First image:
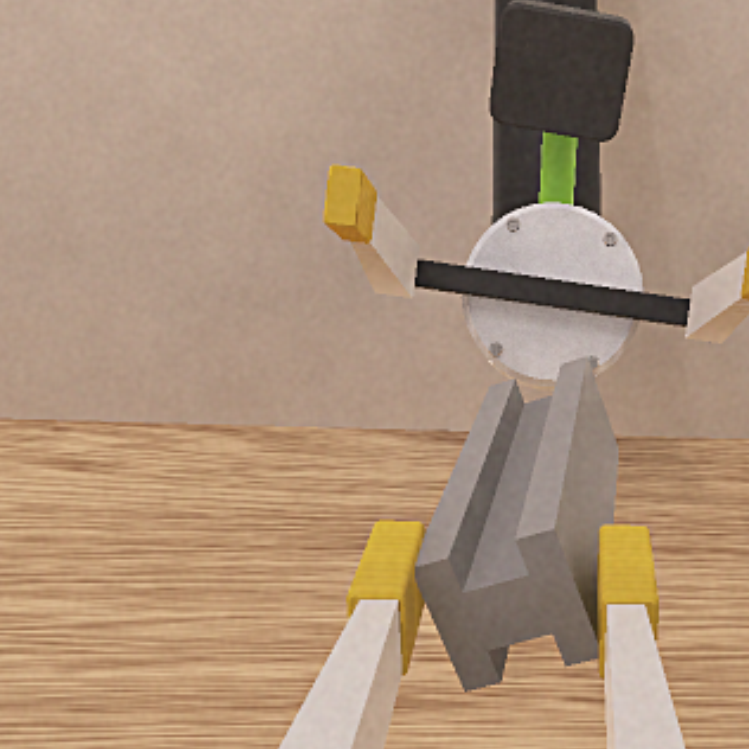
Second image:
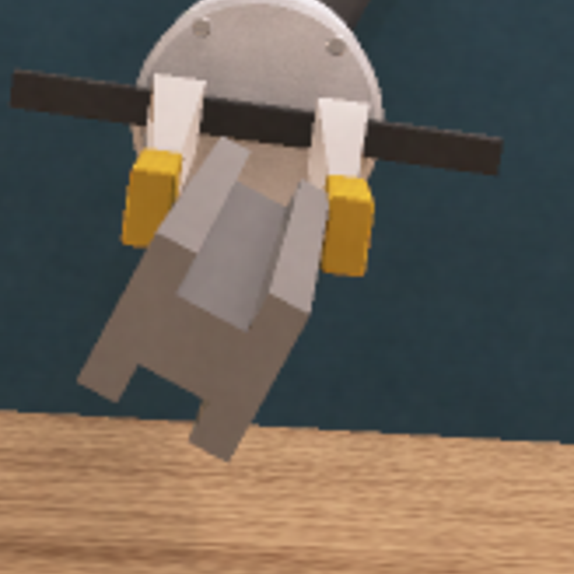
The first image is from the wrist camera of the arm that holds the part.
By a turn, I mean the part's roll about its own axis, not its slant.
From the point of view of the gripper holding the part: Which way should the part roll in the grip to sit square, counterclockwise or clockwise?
clockwise
